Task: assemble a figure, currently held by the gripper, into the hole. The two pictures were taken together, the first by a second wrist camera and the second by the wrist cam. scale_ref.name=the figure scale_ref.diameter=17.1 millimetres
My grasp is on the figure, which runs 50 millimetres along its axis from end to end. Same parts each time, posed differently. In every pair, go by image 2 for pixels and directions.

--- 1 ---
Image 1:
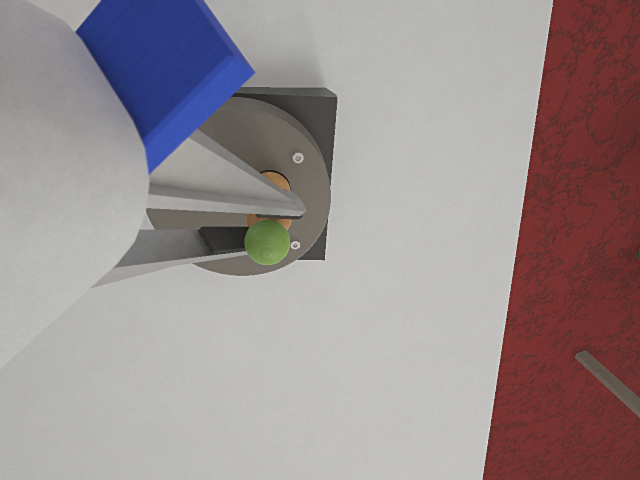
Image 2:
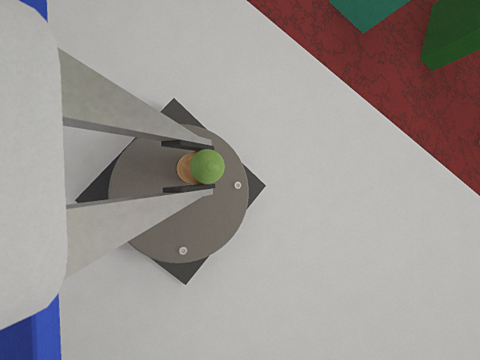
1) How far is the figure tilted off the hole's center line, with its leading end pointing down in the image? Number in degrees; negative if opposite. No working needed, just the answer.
0
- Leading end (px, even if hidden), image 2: (191, 168)

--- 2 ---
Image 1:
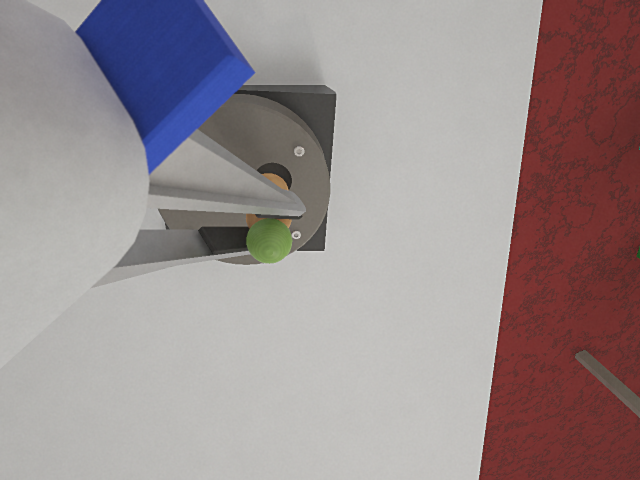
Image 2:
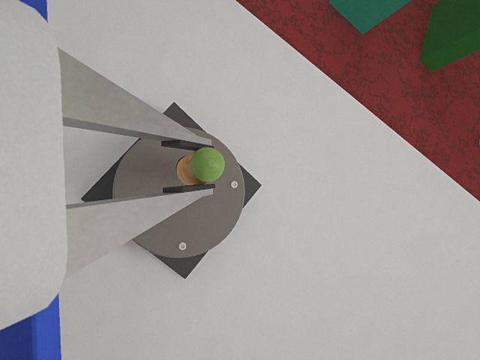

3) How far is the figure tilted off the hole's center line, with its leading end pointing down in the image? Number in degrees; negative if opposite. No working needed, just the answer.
+3
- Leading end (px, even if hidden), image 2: (191, 170)

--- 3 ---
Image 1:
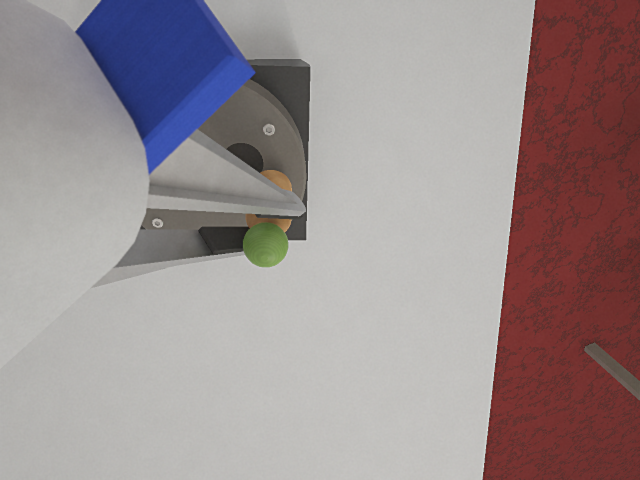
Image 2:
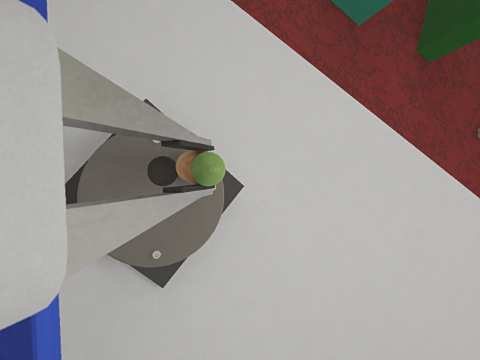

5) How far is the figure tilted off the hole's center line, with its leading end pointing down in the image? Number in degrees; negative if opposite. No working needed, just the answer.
-3
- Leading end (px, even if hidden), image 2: (190, 166)
